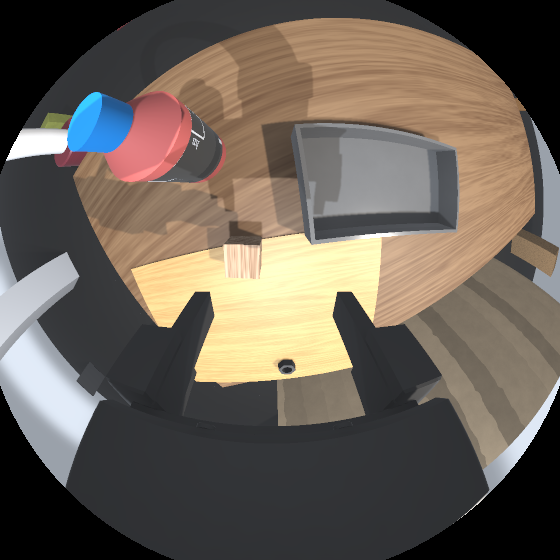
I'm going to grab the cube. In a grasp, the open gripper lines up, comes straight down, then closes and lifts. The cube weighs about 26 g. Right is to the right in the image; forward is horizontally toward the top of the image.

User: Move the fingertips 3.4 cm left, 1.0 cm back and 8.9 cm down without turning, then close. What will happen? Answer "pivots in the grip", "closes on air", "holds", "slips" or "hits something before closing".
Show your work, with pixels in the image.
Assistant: Open fingertips: [208, 265] and [277, 265]
Their height above the table: 2.1 cm
Way in: clear.
The fingers overlap it by 1.4 cm from their tips.
Width at the pads: 3.5 cm
Once gripped, the pads press on it head-on.
Weight: about 26 g
Center of mass: [244, 256], 1.1 cm horizontally from the middle of where it's gripped
The pads can hold that.
Answer: holds
